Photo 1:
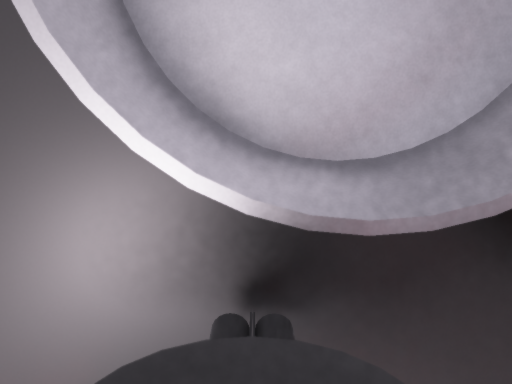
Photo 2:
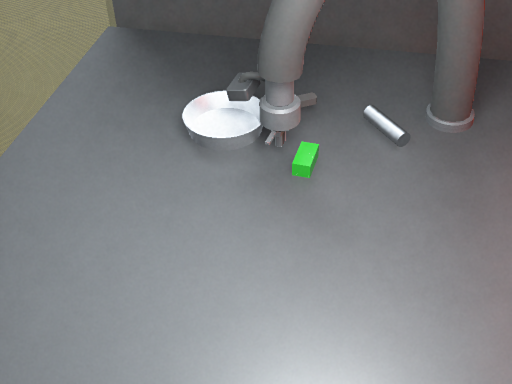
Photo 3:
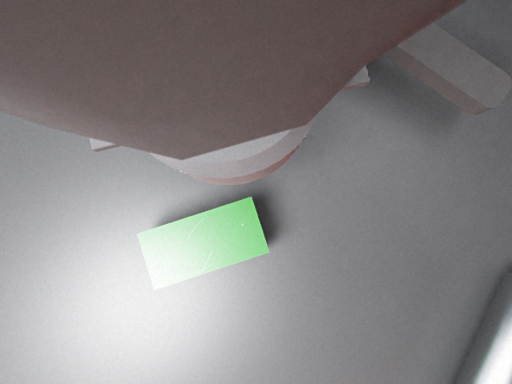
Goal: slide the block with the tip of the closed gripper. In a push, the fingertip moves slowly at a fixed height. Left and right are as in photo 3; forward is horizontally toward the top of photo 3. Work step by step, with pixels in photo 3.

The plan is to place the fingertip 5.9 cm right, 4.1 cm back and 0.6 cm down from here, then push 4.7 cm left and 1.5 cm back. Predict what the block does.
Center of mass: (206, 240)
Path: (332, 199) to (254, 224)
The line of the push goes through the center of mass.
That leaves almost no lever to turn it.
Answer: It slides along with almost no turn.
